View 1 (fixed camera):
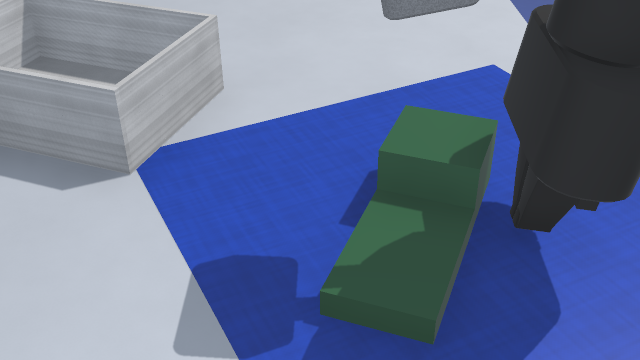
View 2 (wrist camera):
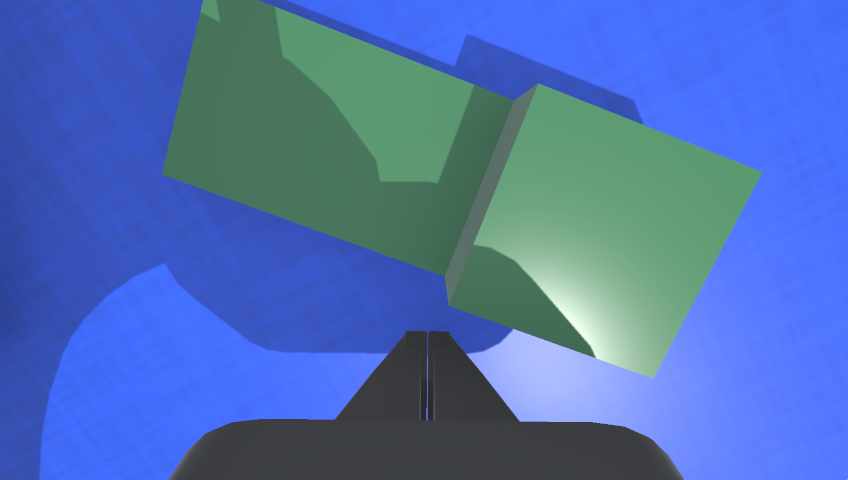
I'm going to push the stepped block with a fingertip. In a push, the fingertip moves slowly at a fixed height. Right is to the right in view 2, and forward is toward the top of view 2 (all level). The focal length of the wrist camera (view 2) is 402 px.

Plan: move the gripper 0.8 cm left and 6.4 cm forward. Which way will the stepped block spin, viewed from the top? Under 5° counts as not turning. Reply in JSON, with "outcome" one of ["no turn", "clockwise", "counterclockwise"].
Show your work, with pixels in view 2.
The push goes from (427, 355) to (402, 164).
In view 2, it goes mostly up.
The center of mass is at (479, 193).
The push's line passes left of the center of mass.
Pushing up, left of the center of mass, turns it clockwise.
Answer: {"outcome": "clockwise"}

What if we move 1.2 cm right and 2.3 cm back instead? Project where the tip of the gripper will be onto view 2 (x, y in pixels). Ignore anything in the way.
(461, 418)

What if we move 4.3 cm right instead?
(554, 356)
